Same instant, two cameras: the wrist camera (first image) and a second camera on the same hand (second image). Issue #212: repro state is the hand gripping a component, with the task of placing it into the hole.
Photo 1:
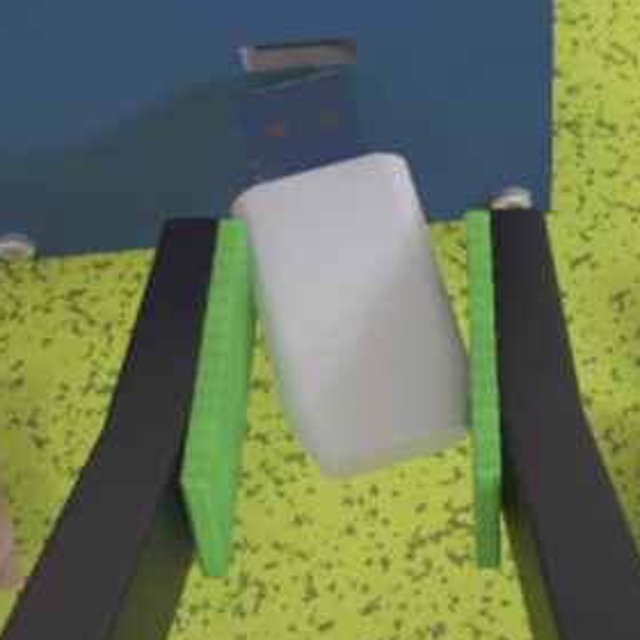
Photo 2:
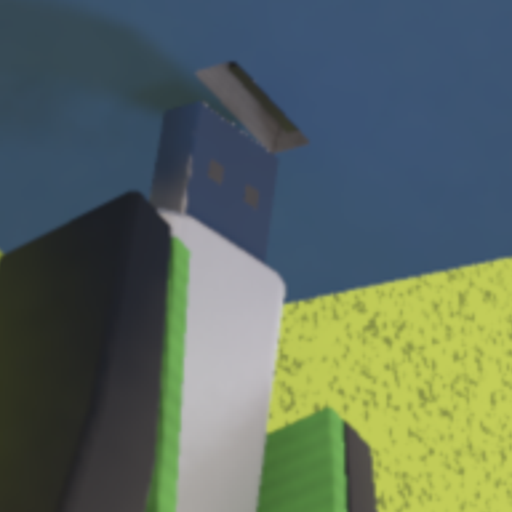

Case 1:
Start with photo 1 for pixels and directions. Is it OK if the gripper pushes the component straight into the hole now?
No. Tilt the component's rear end 12.5° left, pivoting on its tip. Shift the component 1.0 mm right and 1.7 mm to the near side. Then push it straight in.
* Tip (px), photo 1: (291, 92)
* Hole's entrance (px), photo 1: (300, 54)
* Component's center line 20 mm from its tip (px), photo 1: (337, 250)
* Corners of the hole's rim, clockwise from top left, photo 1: (239, 47), (354, 37), (359, 62), (246, 71)
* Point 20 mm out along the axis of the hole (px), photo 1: (304, 218)
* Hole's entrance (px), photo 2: (253, 108)
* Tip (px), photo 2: (222, 134)
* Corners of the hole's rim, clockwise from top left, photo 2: (193, 72), (234, 59), (311, 143), (271, 154)
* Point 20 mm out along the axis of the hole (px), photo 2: (195, 281)
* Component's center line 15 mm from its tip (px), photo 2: (200, 282)
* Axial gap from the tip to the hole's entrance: 3.7 mm
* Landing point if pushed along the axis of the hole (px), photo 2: (233, 103)
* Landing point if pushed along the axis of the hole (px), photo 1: (290, 63)

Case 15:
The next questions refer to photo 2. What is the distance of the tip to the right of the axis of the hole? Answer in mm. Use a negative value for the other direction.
-1.9

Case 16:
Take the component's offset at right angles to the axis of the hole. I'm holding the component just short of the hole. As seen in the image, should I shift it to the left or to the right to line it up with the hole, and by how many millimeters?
To the right, 1.9 mm
